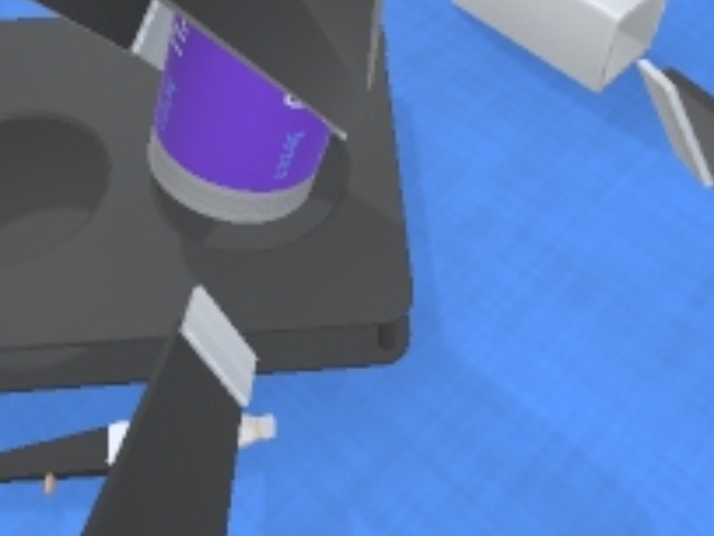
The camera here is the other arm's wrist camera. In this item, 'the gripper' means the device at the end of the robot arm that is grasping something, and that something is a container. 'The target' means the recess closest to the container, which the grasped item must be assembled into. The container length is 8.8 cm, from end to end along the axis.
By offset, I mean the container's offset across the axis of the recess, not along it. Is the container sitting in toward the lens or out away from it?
in

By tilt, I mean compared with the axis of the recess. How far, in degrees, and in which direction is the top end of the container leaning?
20° to the right

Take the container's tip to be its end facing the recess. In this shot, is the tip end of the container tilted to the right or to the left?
It's tilted to the left.

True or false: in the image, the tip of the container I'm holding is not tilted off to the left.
False

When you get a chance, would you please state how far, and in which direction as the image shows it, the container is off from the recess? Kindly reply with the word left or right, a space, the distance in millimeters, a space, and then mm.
left 4.8 mm

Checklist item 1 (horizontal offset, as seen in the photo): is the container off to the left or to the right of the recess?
Left

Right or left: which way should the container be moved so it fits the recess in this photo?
right

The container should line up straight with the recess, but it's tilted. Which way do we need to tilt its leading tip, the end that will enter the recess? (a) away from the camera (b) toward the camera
a

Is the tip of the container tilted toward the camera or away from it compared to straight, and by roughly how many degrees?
Toward the camera, 6°
